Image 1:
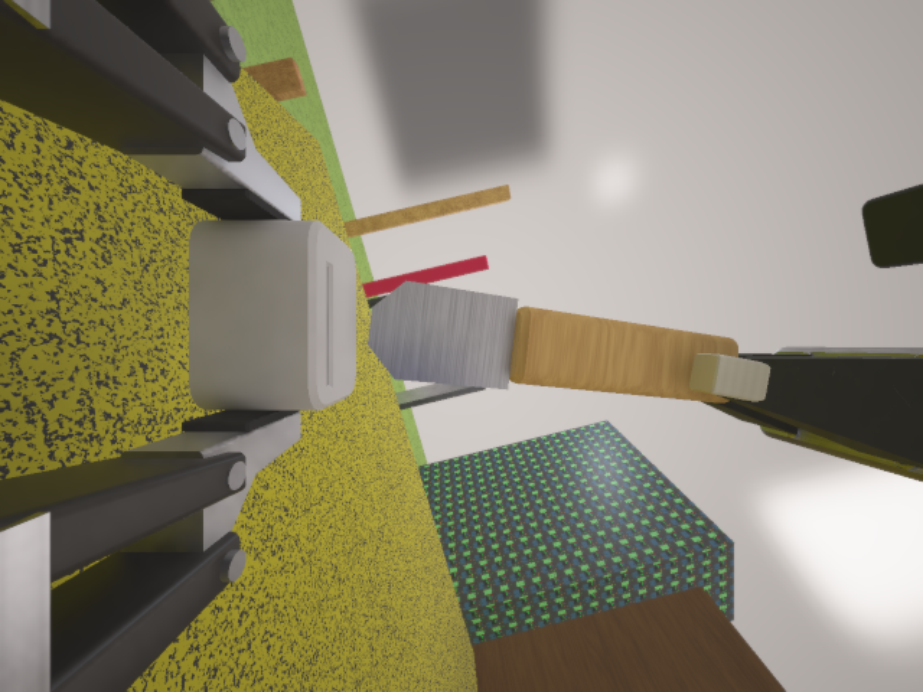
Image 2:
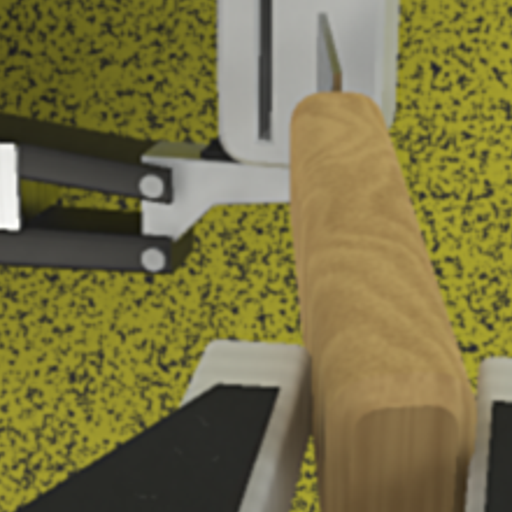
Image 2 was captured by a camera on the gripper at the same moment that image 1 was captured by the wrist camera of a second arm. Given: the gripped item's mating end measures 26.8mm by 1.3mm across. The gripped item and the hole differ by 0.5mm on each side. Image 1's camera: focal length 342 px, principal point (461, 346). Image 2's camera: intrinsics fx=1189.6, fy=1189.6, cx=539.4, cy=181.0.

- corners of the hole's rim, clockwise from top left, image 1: (328, 265), (332, 267), (332, 384), (328, 386)
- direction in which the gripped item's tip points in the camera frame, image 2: [-0.23, -0.39, 0.89]
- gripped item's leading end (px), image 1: (369, 326)
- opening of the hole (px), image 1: (330, 325)
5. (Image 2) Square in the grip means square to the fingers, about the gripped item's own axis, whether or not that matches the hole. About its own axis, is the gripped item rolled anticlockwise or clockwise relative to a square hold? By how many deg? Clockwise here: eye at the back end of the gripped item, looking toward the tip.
1° clockwise
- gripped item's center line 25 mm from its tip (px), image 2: (328, 123)
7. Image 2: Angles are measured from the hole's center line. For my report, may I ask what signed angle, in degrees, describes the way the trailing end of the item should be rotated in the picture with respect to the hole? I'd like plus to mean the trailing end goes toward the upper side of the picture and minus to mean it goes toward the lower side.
+8°
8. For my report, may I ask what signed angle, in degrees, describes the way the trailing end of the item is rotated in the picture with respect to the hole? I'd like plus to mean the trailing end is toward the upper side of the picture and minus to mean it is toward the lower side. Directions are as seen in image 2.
-8°
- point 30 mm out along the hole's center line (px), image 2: (223, 101)
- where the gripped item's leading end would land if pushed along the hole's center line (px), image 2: (324, 67)
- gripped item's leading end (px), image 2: (318, 74)
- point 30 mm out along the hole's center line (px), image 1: (458, 326)
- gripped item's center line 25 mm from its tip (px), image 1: (460, 337)
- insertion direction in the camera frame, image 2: [-0.01, -0.27, 0.96]
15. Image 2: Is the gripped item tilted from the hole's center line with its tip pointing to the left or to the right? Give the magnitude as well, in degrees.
13° left
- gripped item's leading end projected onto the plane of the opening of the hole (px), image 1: (345, 326)
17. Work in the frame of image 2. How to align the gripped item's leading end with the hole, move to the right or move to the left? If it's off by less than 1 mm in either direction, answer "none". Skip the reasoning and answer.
left
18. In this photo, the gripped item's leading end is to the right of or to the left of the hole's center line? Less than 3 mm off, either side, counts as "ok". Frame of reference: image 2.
right
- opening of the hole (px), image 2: (264, 66)
